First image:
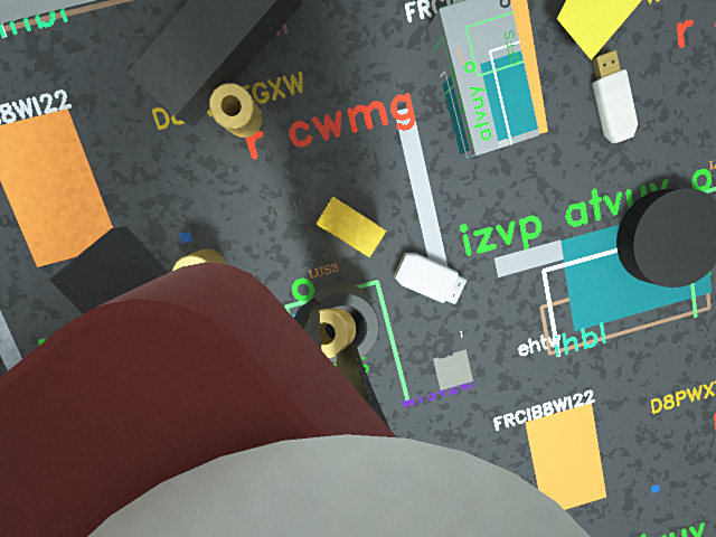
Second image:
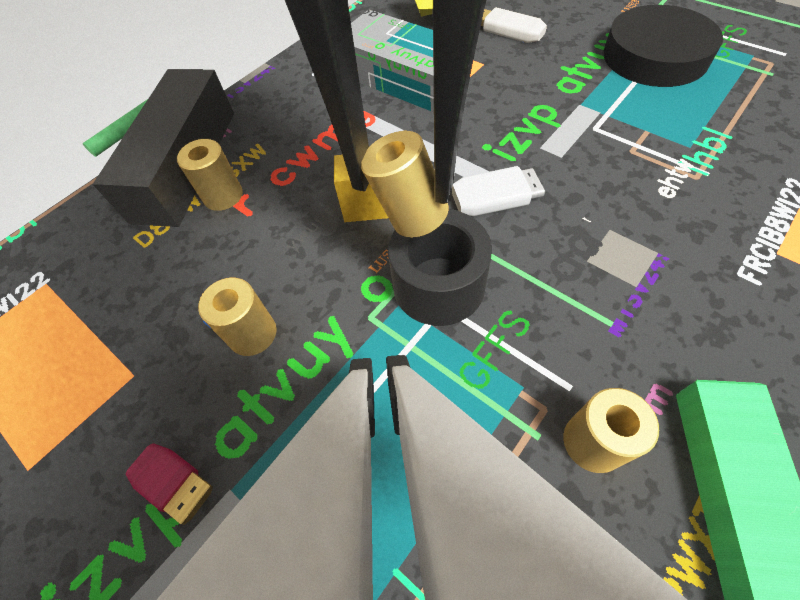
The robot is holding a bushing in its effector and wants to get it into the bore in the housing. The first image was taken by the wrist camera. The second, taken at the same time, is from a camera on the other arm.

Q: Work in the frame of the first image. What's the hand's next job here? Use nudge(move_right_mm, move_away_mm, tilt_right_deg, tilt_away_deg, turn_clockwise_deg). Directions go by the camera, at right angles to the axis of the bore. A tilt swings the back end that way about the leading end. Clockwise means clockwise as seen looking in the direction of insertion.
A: nudge(3.9, 6.1, 9, 16, 0)
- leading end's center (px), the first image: (335, 329)
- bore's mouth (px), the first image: (342, 328)
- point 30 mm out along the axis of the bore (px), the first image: (345, 349)
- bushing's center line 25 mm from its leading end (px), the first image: (325, 333)
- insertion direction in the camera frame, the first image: [-0.08, -0.17, 0.98]
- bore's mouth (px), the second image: (439, 247)
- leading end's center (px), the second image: (420, 214)
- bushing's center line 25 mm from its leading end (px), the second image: (394, 160)
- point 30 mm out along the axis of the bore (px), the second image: (440, 191)
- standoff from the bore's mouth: 17.0 mm
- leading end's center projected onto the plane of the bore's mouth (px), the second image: (421, 243)
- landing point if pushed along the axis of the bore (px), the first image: (334, 319)
